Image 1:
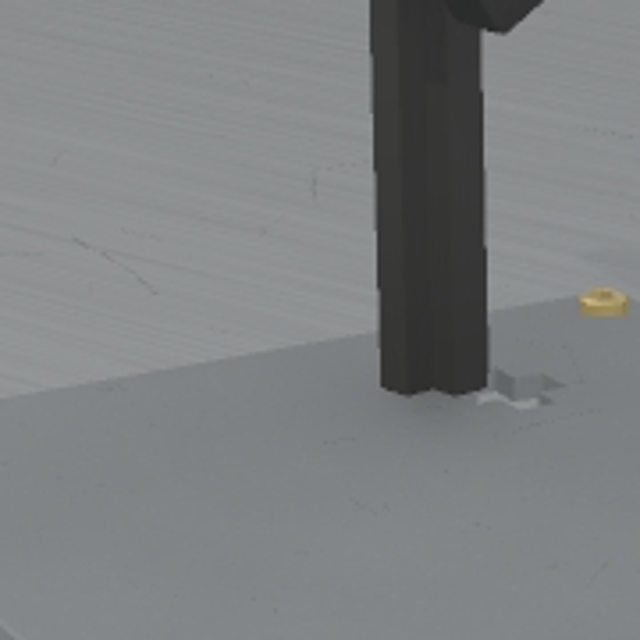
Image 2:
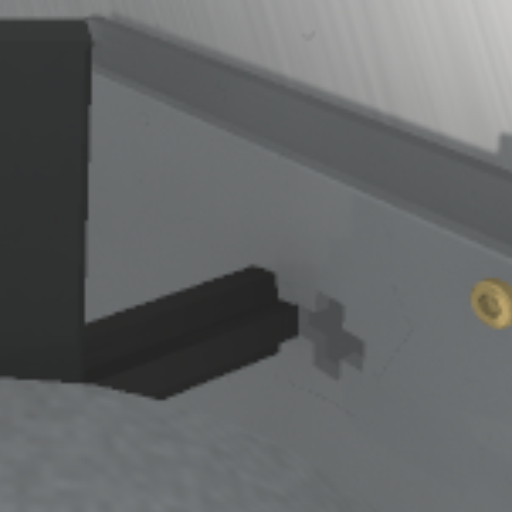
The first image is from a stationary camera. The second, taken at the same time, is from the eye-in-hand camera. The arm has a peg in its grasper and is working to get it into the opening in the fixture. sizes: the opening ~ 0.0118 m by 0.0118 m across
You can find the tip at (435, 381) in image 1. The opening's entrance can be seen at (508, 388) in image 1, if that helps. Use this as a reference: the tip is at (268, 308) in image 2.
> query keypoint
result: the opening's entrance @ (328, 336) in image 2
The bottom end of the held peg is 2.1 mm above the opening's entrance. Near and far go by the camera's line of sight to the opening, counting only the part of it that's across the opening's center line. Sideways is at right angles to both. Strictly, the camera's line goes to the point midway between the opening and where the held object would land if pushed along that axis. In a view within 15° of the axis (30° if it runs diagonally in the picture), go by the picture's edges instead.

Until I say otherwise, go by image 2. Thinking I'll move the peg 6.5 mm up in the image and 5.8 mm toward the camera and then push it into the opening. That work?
No. That move goes the wrong way. Tilt the peg's tail end 3° down in the image, pivoting on its tip. Roll it 10° clockwise, as seen from its tail end. Shift the peg 6.5 mm down in the image and 5.8 mm toward the camera. Then push it straight in.

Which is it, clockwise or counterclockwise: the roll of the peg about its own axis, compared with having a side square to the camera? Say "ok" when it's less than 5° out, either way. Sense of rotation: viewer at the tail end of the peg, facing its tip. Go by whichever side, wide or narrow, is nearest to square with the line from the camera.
clockwise

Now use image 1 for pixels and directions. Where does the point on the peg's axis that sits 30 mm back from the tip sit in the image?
(427, 104)

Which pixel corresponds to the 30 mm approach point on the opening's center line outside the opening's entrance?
(515, 117)

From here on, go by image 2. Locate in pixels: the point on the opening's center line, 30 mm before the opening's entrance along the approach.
(152, 424)

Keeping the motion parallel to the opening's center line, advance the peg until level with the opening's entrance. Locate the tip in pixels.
(279, 303)

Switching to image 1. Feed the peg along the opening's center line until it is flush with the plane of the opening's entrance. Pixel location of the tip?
(434, 400)
